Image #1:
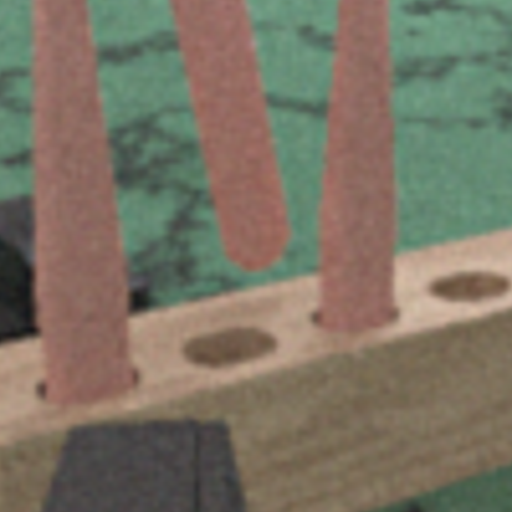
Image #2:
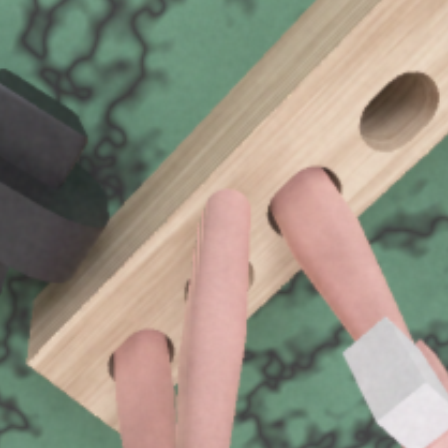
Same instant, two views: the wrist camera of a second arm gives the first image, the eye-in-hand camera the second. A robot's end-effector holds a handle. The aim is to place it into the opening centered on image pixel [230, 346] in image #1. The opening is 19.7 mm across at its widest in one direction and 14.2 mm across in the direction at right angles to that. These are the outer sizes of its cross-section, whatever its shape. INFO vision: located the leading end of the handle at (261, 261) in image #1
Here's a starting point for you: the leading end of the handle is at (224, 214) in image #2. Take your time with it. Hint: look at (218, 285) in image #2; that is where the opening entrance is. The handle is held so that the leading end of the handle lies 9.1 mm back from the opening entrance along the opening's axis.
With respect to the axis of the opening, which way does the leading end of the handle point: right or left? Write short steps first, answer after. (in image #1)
Leading end at (261, 261)
50 mm back along its center line: (214, 28)
If it were straight, that would be at (259, 24)
The difference has a component of 45.1 px left
At about 5.21 px/mm, that's 45.1 / 5.21 = 8.7 mm
Its back end leans asin(8.7 / 50) = 10° that way, so its leading end points right
Final answer: Right
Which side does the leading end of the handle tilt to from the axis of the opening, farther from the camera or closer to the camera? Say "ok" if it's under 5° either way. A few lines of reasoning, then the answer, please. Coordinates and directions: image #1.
If it were straight, the handle would be seen about 66° from end-on
It's seen about 66° from end-on
Its back end leans 66 - 66 = 0°
Final answer: ok
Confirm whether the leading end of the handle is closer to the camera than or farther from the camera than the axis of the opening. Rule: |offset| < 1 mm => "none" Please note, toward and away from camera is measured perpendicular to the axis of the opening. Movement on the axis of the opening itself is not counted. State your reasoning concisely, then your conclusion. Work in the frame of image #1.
Image #1: leading end at (261, 261), opening at (230, 346)
Image #2: leading end at (224, 214), opening at (218, 285)
Let g be the gap along the axis, d the offset away from image #1's camera, and s the offset to the right in image #1
s ≈ 6.7 mm
In image #1 it looks 17.8 mm out along the axis: 0.88 g + 0.47 d - 0.01 s = 17.8
In image #2 it looks -15.3 mm out along the axis: 0.43 g - 0.9 d - 0.04 s = -15.3
Solving: g = 9.1 mm, d = 21.0 mm
Final answer: Farther
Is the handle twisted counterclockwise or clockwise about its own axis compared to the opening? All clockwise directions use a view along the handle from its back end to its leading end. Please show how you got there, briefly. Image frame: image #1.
Across its leading end, its midline runs from (249, 259) to (274, 262)
Matched to the opening, that would run from (254, 256) to (268, 265)
So it's rolled about 28° counterclockwise
Final answer: Counterclockwise
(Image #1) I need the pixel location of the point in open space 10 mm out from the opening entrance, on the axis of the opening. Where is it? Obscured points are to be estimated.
(229, 301)
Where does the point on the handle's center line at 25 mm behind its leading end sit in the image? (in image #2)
(219, 263)
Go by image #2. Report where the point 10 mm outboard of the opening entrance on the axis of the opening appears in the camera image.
(223, 301)
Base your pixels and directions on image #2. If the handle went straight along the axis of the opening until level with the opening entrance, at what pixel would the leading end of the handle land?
(219, 201)
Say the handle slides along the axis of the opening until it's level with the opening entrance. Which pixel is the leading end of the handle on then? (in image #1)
(262, 300)
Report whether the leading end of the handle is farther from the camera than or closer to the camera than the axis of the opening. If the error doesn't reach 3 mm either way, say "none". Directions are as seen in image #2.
Closer
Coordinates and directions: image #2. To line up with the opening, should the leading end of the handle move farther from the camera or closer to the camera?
Farther
